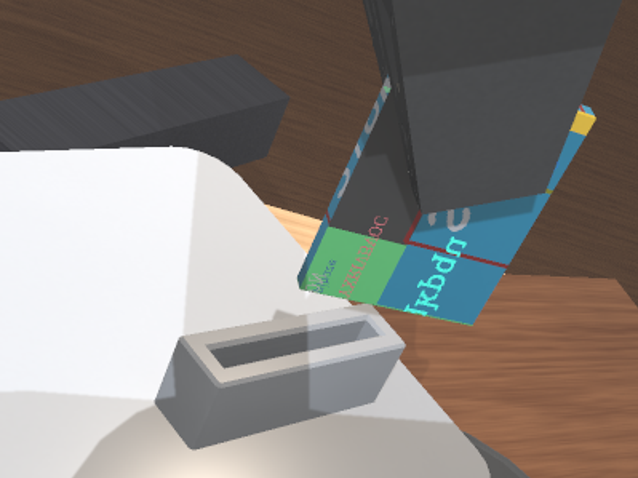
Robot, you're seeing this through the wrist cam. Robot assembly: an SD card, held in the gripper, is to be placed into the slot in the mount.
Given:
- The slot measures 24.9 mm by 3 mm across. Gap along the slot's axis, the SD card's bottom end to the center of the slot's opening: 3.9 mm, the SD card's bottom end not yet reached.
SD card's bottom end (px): (387,303)
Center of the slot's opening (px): (301,339)
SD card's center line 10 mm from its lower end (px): (419,241)
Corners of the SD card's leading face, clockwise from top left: (296,279), (467,316), (471,326), (298,290)
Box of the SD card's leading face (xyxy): [296, 279, 471, 326]
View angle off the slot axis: 54 degrees
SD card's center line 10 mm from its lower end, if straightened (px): (420,241)
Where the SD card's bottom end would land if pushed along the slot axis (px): (375,326)

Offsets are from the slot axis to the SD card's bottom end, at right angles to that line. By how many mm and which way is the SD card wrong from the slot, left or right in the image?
7 mm right

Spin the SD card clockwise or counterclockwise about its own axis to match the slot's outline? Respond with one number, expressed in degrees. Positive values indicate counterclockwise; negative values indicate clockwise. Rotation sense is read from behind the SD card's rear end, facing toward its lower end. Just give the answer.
+27

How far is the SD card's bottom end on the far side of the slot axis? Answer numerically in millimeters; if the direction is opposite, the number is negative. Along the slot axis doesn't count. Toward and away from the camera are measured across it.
+10
